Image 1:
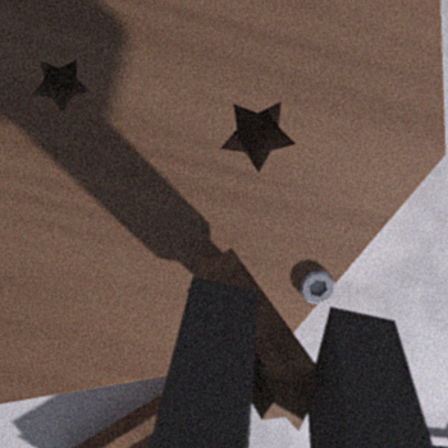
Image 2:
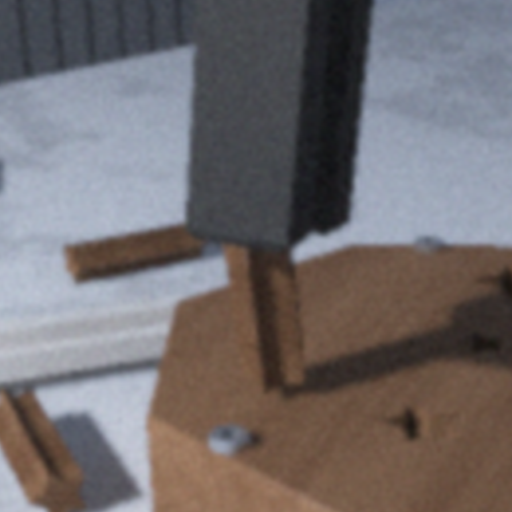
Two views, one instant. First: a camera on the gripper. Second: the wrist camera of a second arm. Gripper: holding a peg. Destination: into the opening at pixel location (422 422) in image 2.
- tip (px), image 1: (215, 274)
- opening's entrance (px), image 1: (258, 134)
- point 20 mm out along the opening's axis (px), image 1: (278, 170)
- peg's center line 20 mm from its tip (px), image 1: (254, 335)
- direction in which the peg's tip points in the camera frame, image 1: [-0.36, -0.33, 0.87]
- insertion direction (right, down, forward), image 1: [-0.18, -0.27, 0.95]
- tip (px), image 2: (276, 373)
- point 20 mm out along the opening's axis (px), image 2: (431, 300)
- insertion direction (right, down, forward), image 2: [-0.01, 0.84, 0.55]
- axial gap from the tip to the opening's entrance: 3.3 mm
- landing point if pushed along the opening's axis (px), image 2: (276, 392)
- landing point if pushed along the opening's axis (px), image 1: (213, 266)
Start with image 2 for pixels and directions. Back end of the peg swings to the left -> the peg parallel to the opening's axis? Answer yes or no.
no
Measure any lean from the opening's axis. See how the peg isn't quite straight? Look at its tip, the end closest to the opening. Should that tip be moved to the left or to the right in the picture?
Left
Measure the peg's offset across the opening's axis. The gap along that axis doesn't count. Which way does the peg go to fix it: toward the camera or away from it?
Toward the camera, 9.3 mm.
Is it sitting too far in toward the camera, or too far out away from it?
Too far out away from it
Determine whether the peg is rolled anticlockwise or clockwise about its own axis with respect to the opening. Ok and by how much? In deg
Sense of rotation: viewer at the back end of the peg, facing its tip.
4° anticlockwise
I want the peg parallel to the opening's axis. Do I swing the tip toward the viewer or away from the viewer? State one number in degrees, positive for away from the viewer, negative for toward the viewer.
-11
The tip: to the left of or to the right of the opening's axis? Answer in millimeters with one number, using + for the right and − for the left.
-23.5
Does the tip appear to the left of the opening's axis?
yes
